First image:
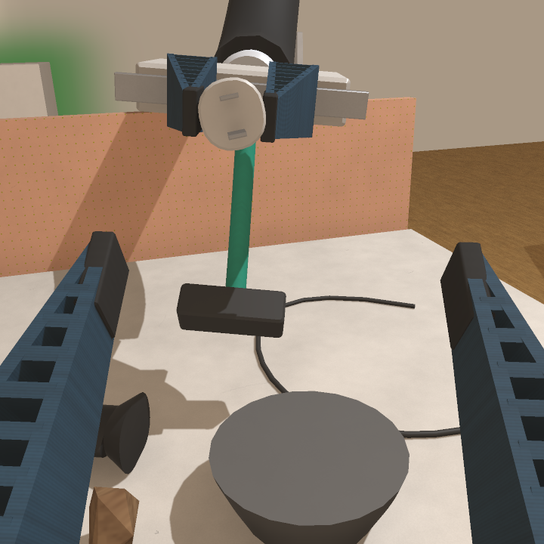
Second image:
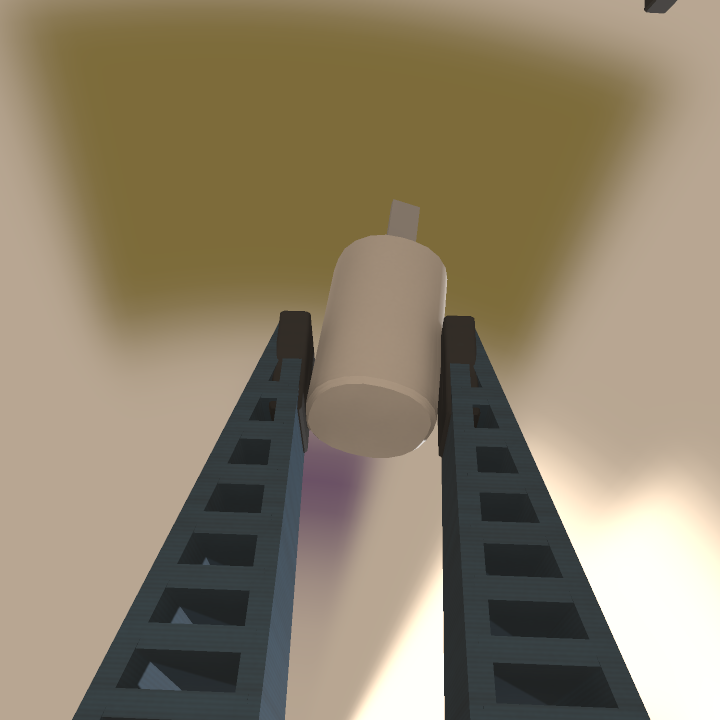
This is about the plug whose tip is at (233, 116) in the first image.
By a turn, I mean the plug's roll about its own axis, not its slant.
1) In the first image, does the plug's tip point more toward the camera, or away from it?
toward
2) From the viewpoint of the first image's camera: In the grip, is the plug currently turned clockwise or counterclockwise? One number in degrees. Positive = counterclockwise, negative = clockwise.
16
